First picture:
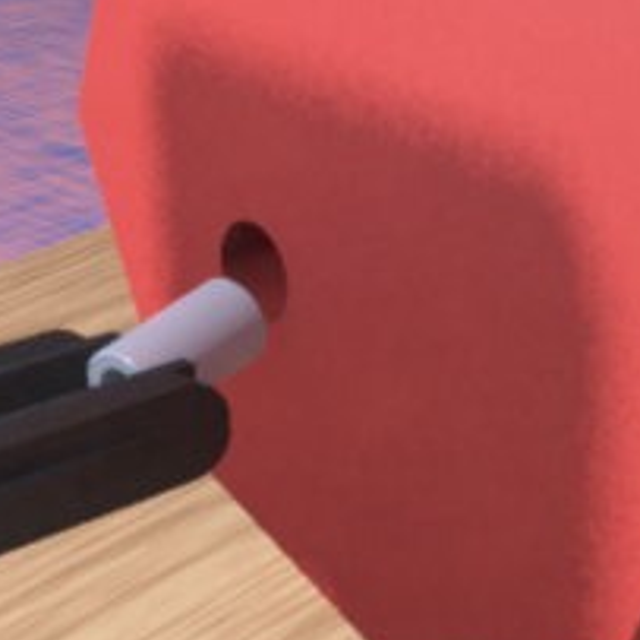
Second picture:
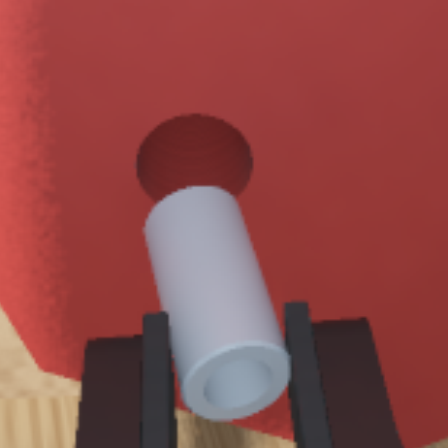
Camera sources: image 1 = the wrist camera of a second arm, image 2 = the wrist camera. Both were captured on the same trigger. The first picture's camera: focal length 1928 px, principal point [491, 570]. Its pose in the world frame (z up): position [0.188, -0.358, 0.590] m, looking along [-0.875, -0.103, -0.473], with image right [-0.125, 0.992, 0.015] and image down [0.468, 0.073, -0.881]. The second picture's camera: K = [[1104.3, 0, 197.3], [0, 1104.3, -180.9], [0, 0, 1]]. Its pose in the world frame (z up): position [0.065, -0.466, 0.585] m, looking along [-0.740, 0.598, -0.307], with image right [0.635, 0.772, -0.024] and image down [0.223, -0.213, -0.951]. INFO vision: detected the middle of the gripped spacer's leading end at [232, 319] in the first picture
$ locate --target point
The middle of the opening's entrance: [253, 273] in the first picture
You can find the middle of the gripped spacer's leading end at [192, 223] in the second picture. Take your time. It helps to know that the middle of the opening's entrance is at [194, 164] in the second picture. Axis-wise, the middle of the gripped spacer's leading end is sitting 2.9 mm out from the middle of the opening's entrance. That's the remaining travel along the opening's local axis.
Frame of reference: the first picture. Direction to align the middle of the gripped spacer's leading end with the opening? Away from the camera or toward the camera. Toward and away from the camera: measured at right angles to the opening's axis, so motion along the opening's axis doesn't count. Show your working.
The first picture: tip at [232, 319], opening at [253, 273]
The second picture: tip at [192, 223], opening at [194, 164]
Let g be the gap along the axis, d the offset away from the first picture's camera, and s the offset downward in the first picture
s ≈ 4.1 mm
In the first picture it looks 3.7 mm out along the axis: 0.81 g + 0.58 d - 0.01 s = 3.7
In the second picture it looks -0.4 mm across the axis (right is positive): -0.91 d + 0.41 s = -0.4
Solving: g = 3.0 mm, d = 2.3 mm
So: Toward
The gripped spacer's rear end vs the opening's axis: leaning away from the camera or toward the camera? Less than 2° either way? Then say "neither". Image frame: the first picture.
Toward
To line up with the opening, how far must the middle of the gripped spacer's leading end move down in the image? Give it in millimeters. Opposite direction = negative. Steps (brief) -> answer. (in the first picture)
Tip at [232, 319], opening at [253, 273]
Gap along the axis ≈ 2.9 mm
Pushed straight in, it lands at [253, 312]
Its miss has a component of 37.7 px down in the image
Scale that way ≈ 9.23 px/mm
Offset = 37.7 / 9.23 = 4.1 mm
So: -4.1
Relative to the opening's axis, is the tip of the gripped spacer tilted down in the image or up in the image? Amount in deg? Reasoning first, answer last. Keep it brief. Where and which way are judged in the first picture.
Tip at [232, 319]
10 mm back along its center line: [172, 360]
If it were straight, that would be at [158, 342]
The difference has a component of 21.0 px down in the image
At about 9.53 px/mm, that's 21.0 / 9.53 = 2.2 mm
Its rear end leans asin(2.2 / 10) = 13° that way, so its tip points up in the image
So: Up, 13°
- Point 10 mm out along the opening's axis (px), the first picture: [180, 294]
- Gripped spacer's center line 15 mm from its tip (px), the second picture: [229, 354]
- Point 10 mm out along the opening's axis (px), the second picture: [197, 231]
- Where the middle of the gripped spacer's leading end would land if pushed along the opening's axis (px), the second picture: [192, 204]
